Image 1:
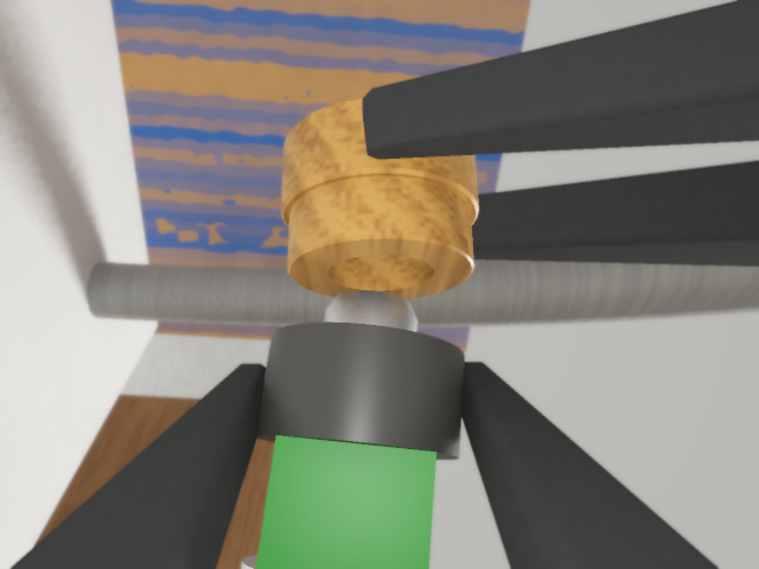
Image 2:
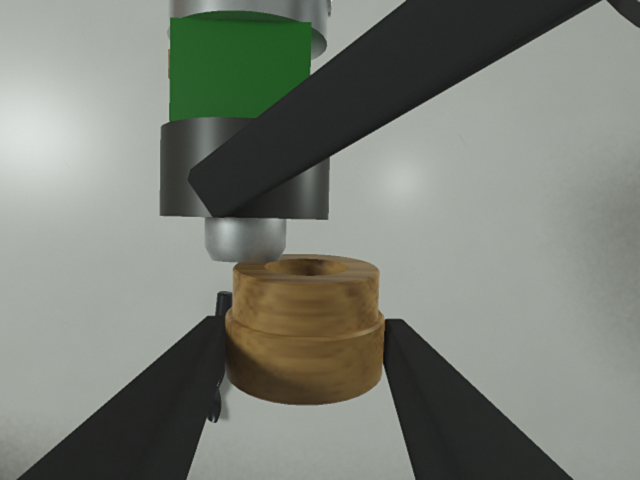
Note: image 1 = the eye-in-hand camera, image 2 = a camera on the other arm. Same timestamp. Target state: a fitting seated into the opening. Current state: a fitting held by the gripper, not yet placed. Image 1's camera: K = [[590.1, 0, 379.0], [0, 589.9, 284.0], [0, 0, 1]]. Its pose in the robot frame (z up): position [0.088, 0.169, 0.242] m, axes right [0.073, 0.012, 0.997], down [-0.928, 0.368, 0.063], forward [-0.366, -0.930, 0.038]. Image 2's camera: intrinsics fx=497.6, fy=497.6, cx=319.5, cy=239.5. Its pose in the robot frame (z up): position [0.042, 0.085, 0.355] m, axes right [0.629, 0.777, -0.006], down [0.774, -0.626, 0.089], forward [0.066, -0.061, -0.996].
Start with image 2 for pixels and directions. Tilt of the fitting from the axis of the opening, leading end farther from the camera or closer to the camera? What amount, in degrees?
Closer, 6°
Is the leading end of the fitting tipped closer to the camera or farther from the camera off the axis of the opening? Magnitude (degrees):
Closer, 6°
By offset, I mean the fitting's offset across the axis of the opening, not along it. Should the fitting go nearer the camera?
Yes
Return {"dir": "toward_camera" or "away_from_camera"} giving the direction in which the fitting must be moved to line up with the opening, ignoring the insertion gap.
{"dir": "toward_camera"}
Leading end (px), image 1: (372, 302)
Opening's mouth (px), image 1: (380, 274)
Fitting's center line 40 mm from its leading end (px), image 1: (349, 522)
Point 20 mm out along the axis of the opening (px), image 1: (382, 389)
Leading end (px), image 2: (245, 259)
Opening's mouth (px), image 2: (306, 266)
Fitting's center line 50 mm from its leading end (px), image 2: (249, 31)
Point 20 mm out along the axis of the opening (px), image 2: (308, 175)
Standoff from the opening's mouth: 1 mm
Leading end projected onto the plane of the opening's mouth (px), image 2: (245, 264)
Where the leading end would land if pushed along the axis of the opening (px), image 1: (372, 297)
